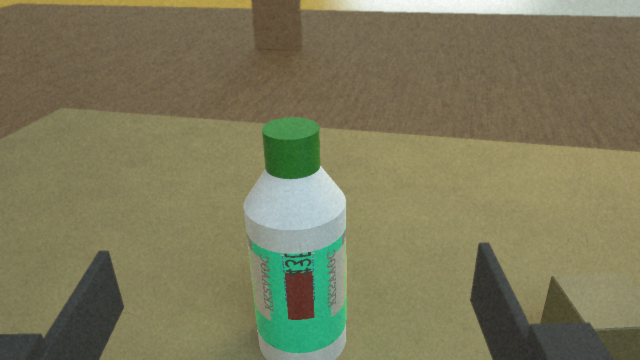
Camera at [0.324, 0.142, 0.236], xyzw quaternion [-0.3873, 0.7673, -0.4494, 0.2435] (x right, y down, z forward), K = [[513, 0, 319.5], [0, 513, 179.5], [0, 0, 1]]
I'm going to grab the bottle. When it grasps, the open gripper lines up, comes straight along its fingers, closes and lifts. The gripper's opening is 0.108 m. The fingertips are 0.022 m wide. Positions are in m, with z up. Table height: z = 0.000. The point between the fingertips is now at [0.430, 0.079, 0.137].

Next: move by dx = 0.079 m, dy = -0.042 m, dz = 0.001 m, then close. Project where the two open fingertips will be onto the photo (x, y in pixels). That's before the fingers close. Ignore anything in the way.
[159, 152] and [396, 146]

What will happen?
The fingers miss it, and close on air.

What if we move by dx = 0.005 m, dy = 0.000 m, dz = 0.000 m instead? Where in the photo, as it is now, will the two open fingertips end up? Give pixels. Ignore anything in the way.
[112, 269] and [459, 262]

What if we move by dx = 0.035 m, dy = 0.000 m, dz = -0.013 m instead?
[96, 256] and [392, 250]
